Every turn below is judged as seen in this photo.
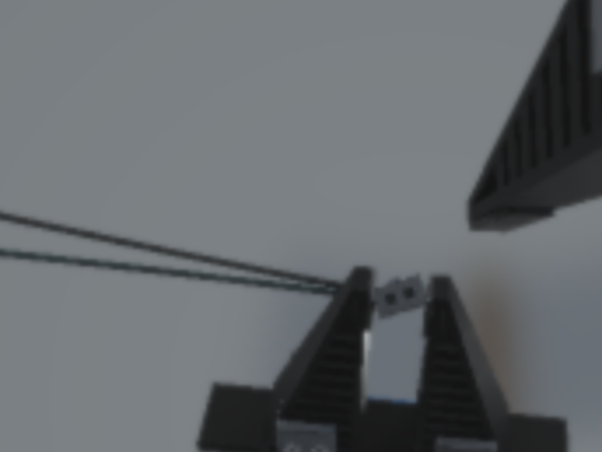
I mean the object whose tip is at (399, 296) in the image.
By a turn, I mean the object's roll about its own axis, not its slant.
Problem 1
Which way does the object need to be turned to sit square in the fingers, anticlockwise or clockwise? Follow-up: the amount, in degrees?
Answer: 24° clockwise
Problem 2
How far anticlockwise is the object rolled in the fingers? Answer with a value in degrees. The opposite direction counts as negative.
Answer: +24
